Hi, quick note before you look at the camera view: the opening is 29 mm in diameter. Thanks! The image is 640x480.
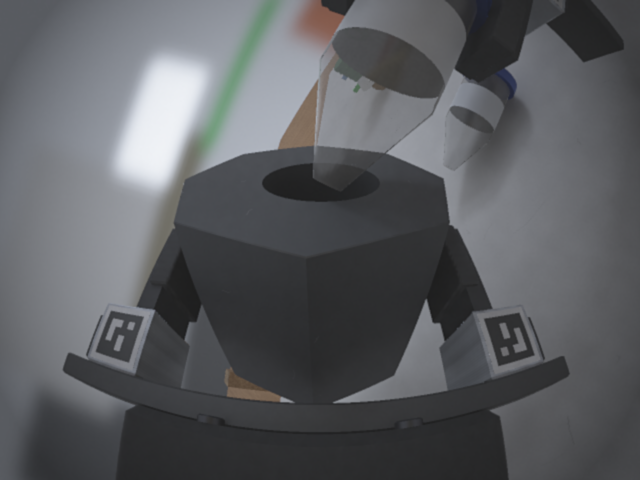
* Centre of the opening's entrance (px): (320, 178)
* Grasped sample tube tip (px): (327, 184)
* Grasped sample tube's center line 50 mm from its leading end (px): (418, 7)
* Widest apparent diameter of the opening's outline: 118 px
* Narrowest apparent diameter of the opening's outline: 39 px
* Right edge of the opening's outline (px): (378, 179)
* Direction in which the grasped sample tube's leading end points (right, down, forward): [-0.43, 0.86, 0.27]
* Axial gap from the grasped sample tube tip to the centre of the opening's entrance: 1.8 mm
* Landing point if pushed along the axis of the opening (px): (326, 192)
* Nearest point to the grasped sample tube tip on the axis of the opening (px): (320, 171)

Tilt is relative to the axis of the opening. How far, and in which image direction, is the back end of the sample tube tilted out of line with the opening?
25° to the right

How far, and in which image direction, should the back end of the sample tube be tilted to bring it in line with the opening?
25° to the left

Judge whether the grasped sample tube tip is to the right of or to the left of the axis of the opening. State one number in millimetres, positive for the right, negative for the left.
1.4

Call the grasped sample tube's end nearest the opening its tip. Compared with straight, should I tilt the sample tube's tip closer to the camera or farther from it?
Farther from the camera.

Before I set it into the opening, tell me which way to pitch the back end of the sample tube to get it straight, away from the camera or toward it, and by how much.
Toward the camera by 16°

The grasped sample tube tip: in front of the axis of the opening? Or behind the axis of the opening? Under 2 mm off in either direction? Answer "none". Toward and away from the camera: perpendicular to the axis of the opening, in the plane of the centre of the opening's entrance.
In front

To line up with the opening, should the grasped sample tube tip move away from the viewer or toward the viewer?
Away
